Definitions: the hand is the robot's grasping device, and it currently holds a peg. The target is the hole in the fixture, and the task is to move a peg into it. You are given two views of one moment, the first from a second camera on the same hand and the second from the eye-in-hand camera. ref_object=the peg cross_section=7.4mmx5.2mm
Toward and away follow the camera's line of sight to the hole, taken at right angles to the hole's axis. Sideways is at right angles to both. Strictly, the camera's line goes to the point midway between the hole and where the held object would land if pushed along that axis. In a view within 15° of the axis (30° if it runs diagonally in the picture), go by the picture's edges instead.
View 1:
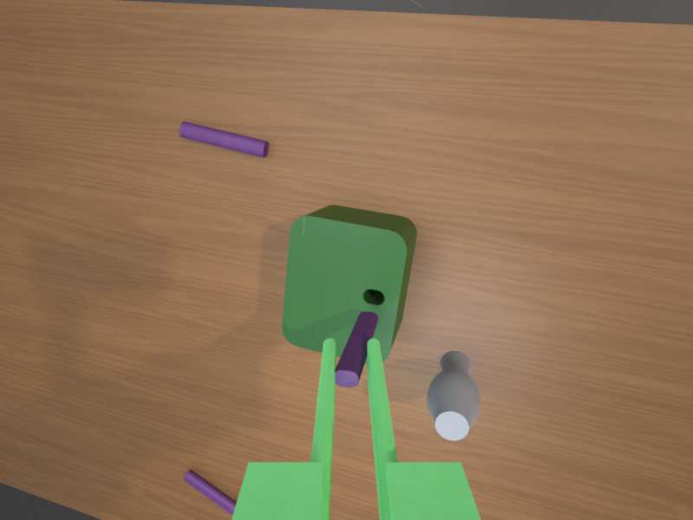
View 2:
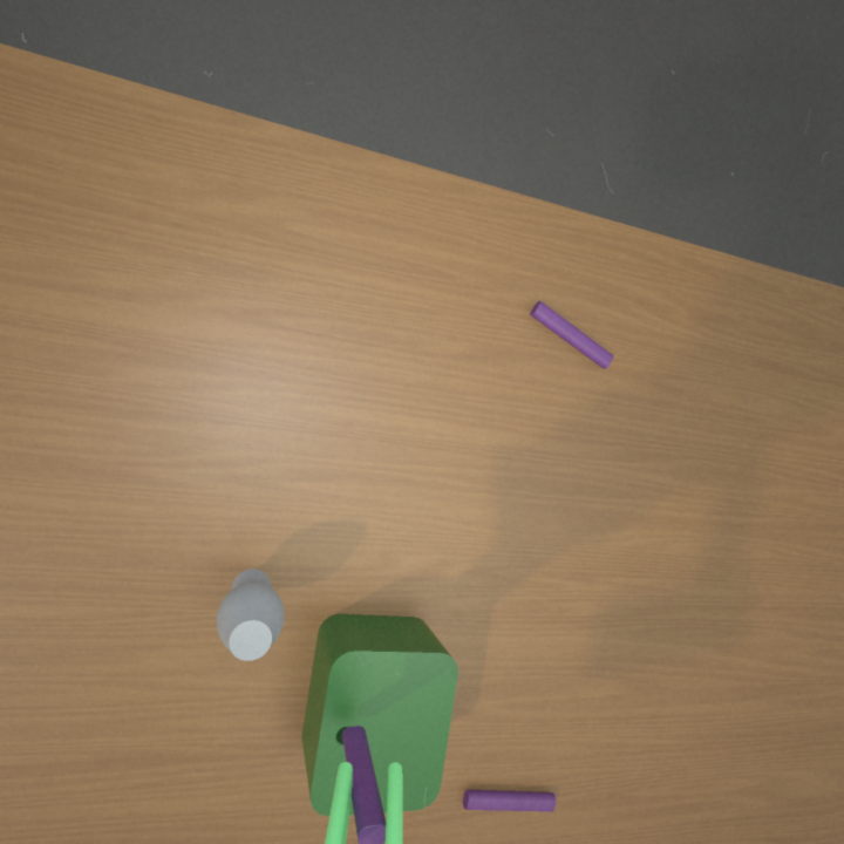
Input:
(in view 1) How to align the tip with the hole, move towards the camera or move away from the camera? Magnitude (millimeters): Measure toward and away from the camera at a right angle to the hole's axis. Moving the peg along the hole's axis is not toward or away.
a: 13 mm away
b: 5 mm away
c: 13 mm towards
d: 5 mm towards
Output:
d

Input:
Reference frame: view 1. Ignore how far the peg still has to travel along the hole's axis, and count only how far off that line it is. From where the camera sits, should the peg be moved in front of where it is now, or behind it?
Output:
in front

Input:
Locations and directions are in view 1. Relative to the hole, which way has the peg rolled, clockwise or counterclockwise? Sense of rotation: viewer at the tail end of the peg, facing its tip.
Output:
counterclockwise

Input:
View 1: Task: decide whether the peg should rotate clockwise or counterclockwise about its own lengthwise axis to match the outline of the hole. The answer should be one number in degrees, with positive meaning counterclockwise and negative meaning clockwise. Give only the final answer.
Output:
-7

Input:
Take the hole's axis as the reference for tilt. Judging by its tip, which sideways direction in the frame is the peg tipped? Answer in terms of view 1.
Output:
Left

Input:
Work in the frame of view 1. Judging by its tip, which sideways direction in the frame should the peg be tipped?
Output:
Right

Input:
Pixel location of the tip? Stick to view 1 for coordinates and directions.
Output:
[368, 318]

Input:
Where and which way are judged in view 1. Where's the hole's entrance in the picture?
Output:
[373, 297]

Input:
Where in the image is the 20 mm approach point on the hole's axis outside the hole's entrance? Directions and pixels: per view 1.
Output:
[361, 317]

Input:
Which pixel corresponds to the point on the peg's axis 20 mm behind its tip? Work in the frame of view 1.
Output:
[359, 342]

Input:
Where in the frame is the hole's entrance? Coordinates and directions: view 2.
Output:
[348, 735]

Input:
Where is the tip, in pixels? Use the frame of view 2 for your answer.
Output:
[354, 733]

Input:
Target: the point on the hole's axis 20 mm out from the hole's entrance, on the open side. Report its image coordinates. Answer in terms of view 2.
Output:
[360, 776]

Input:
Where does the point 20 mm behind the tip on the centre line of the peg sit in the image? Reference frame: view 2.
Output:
[361, 775]

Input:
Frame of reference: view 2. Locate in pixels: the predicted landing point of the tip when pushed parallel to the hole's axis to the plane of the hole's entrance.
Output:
[349, 720]

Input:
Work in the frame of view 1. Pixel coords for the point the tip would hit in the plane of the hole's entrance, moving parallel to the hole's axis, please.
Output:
[372, 310]
